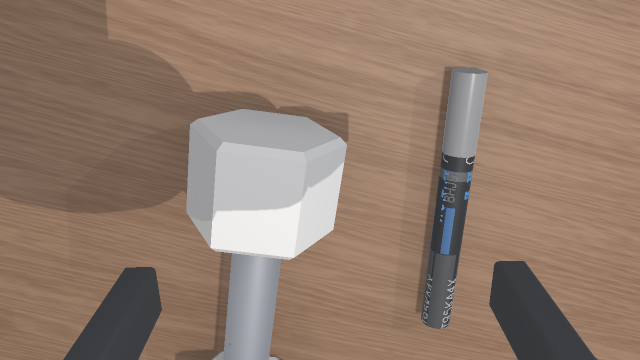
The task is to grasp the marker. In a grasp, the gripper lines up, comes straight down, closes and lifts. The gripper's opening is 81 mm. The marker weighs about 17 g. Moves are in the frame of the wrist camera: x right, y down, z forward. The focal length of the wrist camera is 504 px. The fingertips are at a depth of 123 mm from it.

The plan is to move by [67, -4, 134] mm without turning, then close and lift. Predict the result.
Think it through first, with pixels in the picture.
Open fingertips: [374, 224] and [533, 222]
Their height above the table: 14 mm
Way in: clear.
The fingers overlap it by 2 mm from their tips.
They meet a corner or a slope.
That's too steep for friction to hold.
Answer: It slips out of the fingers as they lift.
